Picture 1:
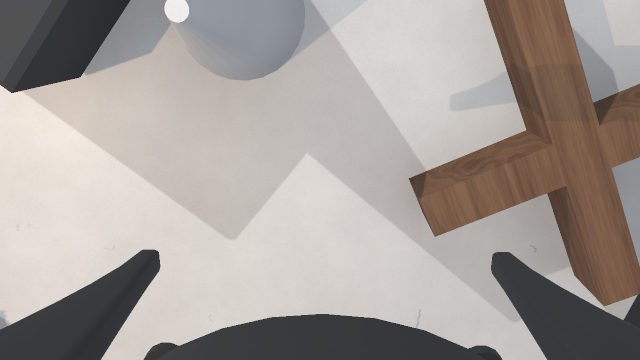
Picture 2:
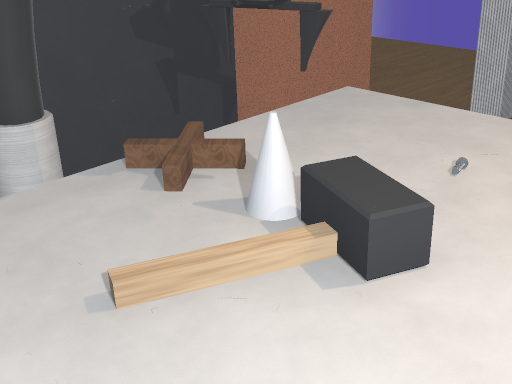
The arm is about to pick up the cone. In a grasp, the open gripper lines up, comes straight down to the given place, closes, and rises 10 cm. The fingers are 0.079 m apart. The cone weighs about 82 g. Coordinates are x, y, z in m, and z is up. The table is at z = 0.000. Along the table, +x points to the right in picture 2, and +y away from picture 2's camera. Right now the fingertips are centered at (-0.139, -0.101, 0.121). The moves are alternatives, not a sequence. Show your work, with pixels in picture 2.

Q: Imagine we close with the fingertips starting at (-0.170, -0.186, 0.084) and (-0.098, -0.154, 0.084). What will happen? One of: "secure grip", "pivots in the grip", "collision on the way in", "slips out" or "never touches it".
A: Open fingertips: (232, 132) and (311, 118)
Their height above the table: 0.084 m
Way in: clear.
The fingers overlap it by 0.012 m from their tips.
Width at the pads: 0.012 m
Once gripped, the pads press on it about 15° from head-on.
Weight: about 82 g
Center of mass: (274, 182), 0.001 m horizontally from the middle of where it's gripped
The pads can hold that.
Answer: secure grip

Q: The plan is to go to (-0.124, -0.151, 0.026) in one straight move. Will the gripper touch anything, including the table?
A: Path of the gripper's tip: (265, 67) to (284, 175)
Height above the table: 0.121 m to 0.026 m
After 0.100 m, the body of the gripper hits the cone at (274, 111).
Answer: Yes

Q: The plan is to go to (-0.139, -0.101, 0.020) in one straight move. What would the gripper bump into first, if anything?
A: Path of the gripper's tip: (265, 67) to (267, 163)
Height above the table: 0.121 m to 0.020 m
Nothing is in the way.
Answer: Nothing

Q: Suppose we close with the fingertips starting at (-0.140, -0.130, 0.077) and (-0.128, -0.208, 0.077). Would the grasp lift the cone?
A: Open fingertips: (266, 118) and (281, 146)
Their height above the table: 0.077 m
Way in: clear.
The fingers overlap it by 0.018 m from their tips.
Width at the pads: 0.015 m
Once gripped, the pads press on it about 15° from head-on.
Weight: about 82 g
Center of mass: (274, 182), 0.000 m horizontally from the middle of where it's gripped
The pads can hold that.
Answer: Yes

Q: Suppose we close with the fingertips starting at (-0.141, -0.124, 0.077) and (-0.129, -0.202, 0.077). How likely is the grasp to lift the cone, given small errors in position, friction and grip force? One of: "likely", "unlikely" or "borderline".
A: Open fingertips: (265, 117) and (279, 144)
Their height above the table: 0.077 m
Way in: clear.
The fingers overlap it by 0.019 m from their tips.
Width at the pads: 0.017 m
Once gripped, the pads press on it about 15° from head-on.
Weight: about 82 g
Center of mass: (274, 182), 0.000 m horizontally from the middle of where it's gripped
The pads can hold that.
Answer: likely
